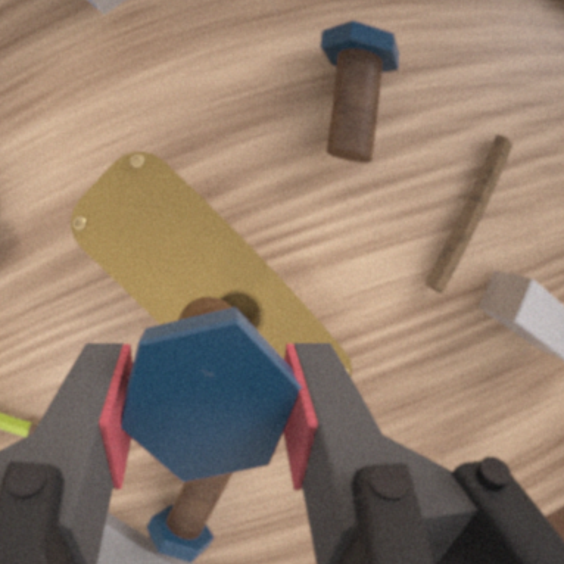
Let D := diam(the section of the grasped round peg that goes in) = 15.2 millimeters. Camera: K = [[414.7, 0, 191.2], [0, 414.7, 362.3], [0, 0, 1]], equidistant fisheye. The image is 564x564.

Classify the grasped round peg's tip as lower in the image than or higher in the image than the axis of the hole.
Higher
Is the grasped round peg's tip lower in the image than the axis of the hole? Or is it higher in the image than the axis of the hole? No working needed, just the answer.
Higher
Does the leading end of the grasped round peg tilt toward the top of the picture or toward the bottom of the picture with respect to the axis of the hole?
Up
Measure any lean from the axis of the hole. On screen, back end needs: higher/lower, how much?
Higher, 2°
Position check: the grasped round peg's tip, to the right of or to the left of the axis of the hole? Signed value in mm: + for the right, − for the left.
-8
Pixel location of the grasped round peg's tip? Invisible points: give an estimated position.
(208, 327)
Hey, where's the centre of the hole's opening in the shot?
(236, 317)
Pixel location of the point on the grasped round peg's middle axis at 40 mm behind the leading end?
(208, 396)
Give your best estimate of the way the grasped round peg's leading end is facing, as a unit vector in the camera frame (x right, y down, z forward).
[0.04, -0.35, 0.94]
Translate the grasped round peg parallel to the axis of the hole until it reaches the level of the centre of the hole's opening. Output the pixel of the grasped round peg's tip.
(210, 306)
